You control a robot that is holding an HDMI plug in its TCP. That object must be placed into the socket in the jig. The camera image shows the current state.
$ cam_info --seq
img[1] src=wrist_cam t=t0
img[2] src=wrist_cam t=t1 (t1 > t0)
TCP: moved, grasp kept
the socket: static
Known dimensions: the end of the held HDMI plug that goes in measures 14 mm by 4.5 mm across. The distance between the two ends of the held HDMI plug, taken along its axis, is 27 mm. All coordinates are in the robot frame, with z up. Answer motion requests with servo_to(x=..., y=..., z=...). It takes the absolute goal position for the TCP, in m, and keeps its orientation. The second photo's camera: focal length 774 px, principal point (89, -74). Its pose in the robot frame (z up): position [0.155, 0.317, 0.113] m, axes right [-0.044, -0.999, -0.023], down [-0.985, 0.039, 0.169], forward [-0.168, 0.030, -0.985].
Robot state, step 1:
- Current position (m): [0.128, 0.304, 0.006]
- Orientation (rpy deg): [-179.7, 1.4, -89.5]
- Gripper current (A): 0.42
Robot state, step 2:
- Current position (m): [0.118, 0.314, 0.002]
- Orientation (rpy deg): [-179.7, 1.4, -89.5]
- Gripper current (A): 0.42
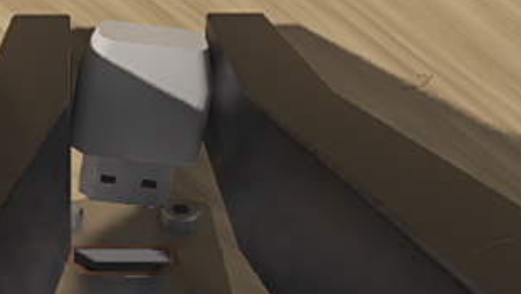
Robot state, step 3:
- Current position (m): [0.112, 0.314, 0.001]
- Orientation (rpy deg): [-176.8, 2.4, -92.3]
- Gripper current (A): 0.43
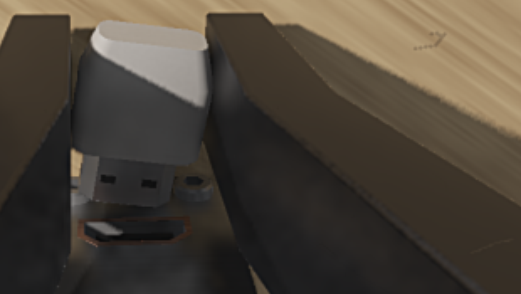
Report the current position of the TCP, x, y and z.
[0.112, 0.314, 0.001]
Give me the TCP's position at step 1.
[0.128, 0.304, 0.006]
